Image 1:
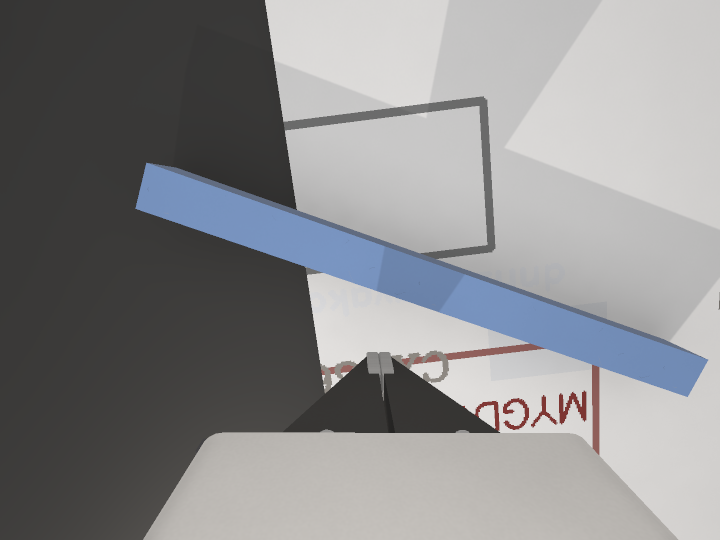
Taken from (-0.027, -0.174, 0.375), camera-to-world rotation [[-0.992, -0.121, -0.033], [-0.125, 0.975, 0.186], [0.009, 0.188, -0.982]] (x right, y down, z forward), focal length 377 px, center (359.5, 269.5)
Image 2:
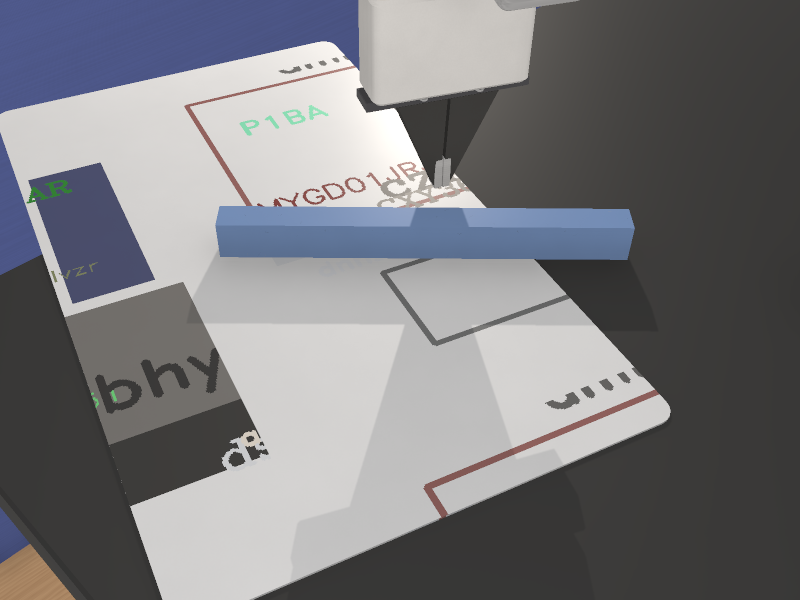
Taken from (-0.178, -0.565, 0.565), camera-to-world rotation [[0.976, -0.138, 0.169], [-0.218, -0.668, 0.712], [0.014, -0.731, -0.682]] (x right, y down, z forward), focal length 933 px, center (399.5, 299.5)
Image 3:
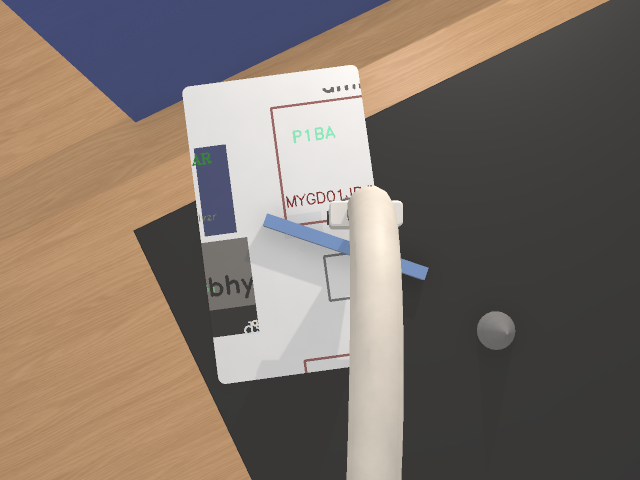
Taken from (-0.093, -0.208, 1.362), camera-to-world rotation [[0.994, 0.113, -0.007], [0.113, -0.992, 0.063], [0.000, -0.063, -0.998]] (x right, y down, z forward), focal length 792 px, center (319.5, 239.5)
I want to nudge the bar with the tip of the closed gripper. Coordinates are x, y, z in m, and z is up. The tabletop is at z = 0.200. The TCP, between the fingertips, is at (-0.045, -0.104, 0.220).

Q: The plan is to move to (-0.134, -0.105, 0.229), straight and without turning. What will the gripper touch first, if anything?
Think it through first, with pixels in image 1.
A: Path of the gripper's tip: (378, 364) to (588, 395)
Height above the table: 0.020 m to 0.029 m
Nothing is in the way.
Answer: Nothing

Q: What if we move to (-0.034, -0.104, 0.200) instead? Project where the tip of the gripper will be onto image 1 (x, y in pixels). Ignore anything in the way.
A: (353, 343)

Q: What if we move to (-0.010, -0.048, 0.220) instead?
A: (287, 468)

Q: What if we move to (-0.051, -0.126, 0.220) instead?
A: (398, 317)
